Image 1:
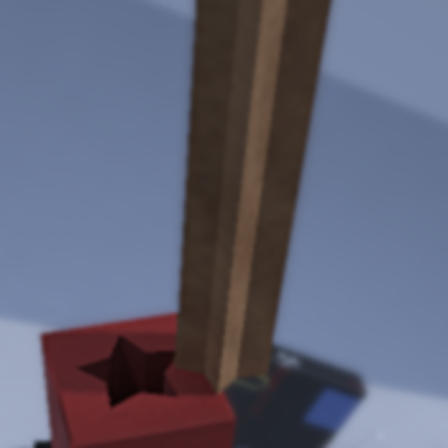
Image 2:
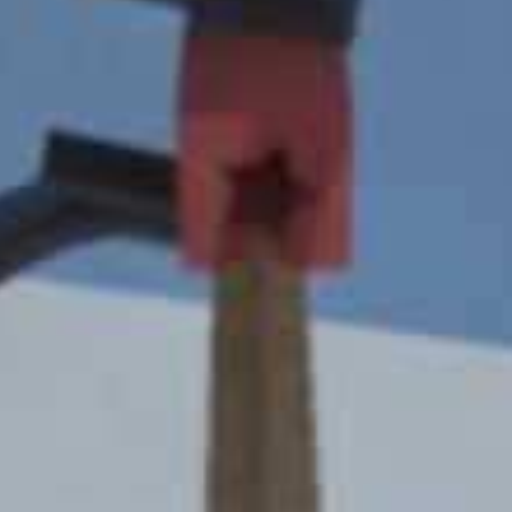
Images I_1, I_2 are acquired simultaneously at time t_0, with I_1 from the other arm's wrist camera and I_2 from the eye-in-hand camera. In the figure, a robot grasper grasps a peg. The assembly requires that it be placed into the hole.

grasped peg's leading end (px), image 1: [221, 361]
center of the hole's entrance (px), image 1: [133, 371]
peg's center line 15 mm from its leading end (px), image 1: [238, 215]
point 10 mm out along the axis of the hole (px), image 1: [133, 279]
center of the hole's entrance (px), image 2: [265, 195]
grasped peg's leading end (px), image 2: [258, 283]
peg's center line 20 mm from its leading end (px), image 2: [260, 396]
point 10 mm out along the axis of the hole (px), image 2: [266, 245]
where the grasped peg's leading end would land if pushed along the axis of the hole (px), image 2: [258, 283]
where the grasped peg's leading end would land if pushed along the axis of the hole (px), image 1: [221, 362]

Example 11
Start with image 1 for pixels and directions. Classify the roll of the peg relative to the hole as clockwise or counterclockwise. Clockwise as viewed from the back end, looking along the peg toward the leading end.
counterclockwise

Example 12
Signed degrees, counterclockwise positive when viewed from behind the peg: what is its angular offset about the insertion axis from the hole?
+14

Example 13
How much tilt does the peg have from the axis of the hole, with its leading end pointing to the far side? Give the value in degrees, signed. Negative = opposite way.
0

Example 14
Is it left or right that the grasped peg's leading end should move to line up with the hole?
left

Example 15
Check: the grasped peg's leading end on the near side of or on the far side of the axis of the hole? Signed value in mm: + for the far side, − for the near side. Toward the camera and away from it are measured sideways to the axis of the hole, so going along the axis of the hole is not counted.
1.9

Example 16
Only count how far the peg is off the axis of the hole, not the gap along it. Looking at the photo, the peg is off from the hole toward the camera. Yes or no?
No
